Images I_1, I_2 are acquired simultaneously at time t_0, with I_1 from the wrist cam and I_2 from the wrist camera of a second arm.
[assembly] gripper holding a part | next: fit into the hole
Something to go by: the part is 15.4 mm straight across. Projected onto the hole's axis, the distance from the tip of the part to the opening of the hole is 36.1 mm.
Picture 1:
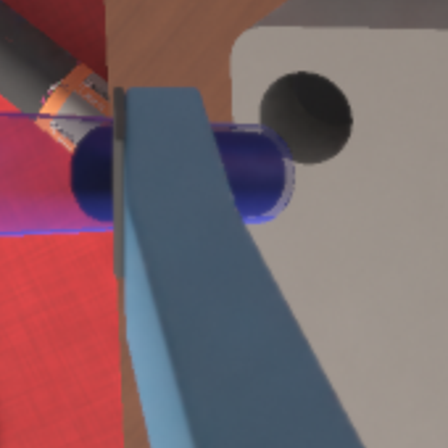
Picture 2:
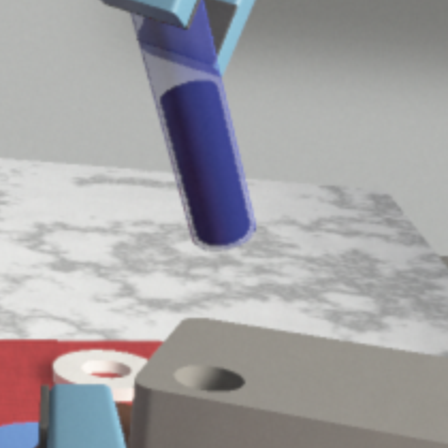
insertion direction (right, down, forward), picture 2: [-0.06, 0.96, 0.26]
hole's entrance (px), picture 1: (305,118)
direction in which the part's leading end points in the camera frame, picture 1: [0.64, 0.14, 0.75]
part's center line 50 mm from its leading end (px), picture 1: (42,173)
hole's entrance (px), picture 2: (209,378)
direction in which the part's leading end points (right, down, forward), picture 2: [0.28, 0.83, 0.48]
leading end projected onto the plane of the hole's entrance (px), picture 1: (304,119)
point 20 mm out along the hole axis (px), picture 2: (217,300)
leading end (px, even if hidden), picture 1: (257,173)
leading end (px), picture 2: (224,235)
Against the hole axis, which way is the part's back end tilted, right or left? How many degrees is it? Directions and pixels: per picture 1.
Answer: left, 20.8°
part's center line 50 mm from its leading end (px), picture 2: (175,39)
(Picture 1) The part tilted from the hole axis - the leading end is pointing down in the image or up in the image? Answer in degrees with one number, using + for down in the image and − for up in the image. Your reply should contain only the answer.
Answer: 12.8
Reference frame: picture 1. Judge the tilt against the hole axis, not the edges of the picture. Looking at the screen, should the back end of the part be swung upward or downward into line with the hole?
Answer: downward
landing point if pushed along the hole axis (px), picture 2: (210,378)
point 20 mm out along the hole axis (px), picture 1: (280,146)
